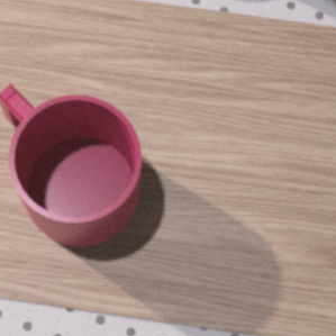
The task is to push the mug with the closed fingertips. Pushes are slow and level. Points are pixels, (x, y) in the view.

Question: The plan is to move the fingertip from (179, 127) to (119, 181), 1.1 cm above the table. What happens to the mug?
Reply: It slides, and turns clockwise by about 15° (seen from above).
